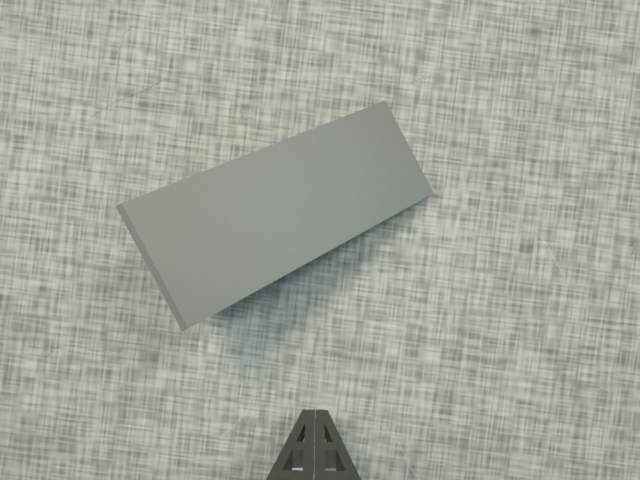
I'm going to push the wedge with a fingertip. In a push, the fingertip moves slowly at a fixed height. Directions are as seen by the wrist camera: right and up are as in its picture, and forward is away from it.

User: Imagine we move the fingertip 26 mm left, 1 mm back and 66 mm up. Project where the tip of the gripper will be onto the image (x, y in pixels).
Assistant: [244, 240]

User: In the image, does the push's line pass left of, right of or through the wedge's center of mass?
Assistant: Left of it

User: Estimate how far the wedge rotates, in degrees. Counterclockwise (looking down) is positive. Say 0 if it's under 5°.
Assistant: -18
